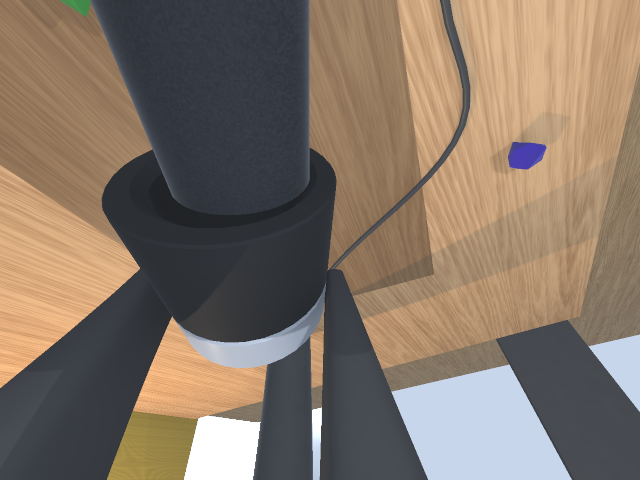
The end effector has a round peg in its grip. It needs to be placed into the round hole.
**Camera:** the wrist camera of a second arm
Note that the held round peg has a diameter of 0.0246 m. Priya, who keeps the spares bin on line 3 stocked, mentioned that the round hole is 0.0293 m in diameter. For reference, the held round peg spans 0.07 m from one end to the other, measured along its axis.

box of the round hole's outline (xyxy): [143, 142, 306, 219]
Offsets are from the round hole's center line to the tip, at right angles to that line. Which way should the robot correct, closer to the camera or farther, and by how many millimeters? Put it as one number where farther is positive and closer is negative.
+2.8 mm
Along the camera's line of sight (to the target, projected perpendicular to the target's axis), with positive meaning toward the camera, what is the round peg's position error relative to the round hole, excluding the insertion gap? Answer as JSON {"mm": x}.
{"mm": 2.8}
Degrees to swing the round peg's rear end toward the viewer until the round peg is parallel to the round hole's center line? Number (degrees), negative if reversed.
1
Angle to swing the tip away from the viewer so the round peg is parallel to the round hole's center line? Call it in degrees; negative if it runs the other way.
1
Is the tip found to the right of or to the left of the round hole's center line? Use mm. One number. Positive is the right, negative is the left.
2.1
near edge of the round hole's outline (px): (238, 217)
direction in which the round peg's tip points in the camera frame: [-0.05, 0.75, 0.66]
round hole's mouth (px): (231, 172)
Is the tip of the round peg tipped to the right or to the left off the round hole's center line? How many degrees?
right, 1 degree
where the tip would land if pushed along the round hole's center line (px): (244, 178)
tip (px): (243, 176)
